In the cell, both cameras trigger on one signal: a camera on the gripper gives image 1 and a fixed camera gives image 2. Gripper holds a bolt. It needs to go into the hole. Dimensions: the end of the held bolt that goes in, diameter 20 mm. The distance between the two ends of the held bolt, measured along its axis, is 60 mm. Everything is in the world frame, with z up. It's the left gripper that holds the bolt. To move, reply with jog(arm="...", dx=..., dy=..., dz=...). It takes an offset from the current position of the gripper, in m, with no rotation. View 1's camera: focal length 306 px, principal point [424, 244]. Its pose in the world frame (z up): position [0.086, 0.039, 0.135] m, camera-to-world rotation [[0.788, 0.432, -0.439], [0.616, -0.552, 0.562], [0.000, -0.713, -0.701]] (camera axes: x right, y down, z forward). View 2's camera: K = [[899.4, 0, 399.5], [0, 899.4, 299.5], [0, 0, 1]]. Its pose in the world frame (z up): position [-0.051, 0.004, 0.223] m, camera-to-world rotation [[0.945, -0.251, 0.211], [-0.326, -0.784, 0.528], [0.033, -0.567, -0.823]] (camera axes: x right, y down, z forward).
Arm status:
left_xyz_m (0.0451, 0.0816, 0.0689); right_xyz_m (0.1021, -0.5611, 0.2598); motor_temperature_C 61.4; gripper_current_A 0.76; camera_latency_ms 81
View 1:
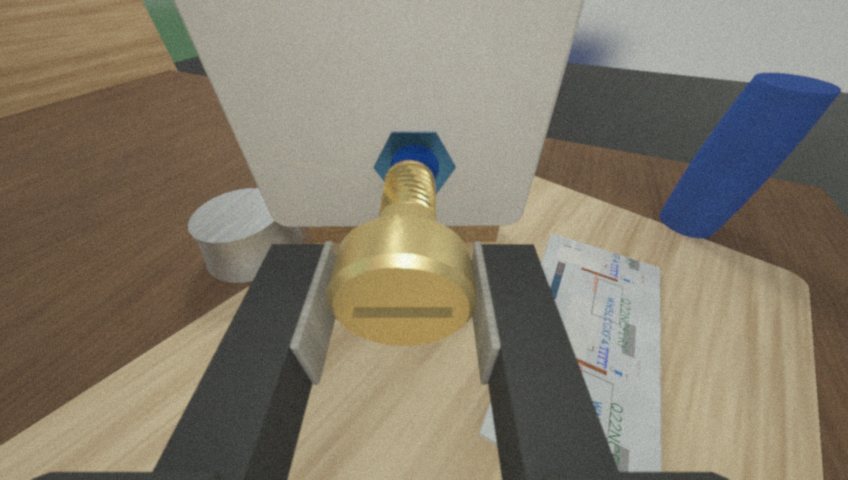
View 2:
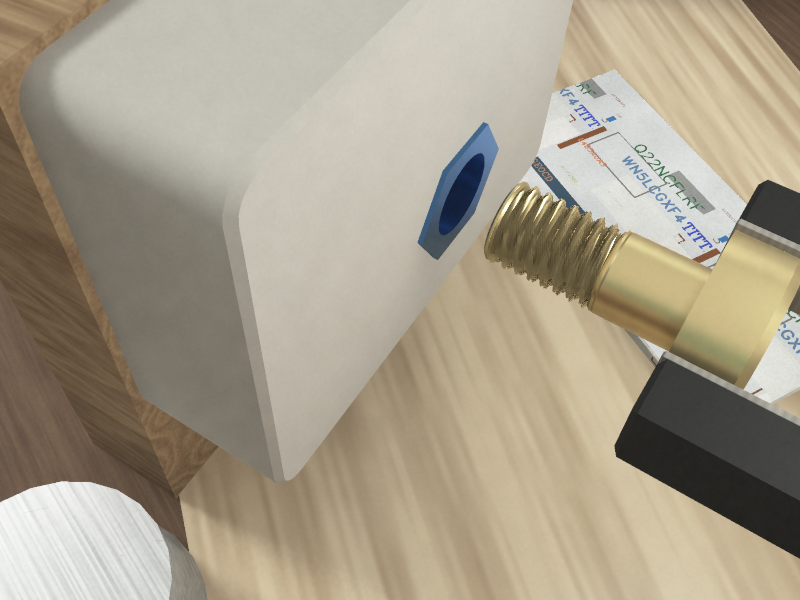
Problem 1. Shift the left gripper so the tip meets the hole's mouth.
jog(arm="left", dx=-0.0061, dy=0.0103, dz=-0.0007)

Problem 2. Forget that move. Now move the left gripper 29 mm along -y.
jog(arm="left", dx=0.0000, dy=-0.0290, dz=0.0000)
